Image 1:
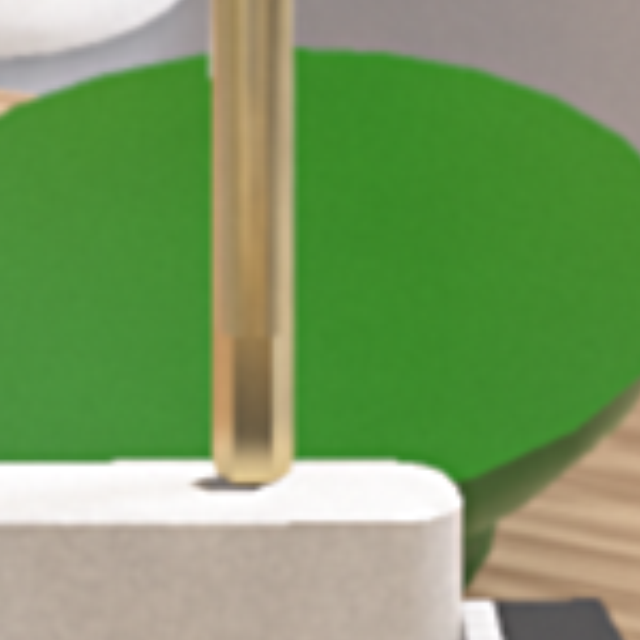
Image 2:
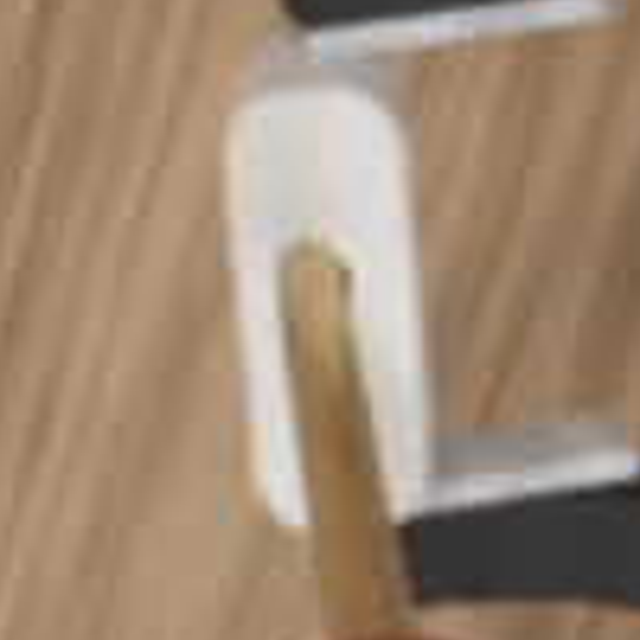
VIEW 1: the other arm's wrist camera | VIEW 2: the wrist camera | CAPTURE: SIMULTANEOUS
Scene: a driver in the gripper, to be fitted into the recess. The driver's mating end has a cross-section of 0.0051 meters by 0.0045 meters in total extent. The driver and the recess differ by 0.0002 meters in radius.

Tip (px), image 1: (253, 475)
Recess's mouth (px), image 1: (230, 483)
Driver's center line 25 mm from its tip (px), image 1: (252, 98)
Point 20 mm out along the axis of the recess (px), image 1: (228, 177)
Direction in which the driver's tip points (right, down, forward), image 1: [0.01, 0.99, 0.13]
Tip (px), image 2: (305, 268)
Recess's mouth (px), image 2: (318, 286)
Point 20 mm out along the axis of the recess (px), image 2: (312, 382)
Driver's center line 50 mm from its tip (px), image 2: (351, 531)
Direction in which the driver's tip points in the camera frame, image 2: [-0.06, -0.30, 0.95]
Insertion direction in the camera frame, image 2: [0.02, -0.30, 0.95]
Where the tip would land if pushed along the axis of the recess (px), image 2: (305, 267)
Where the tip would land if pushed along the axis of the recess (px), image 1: (253, 480)
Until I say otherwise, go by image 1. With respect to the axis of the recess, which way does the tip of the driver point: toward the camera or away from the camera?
Away
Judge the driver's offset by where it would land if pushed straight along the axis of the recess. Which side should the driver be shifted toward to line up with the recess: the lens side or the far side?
the lens side
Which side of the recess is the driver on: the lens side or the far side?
the far side
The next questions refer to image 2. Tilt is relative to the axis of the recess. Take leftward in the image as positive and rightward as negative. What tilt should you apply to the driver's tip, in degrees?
-5°
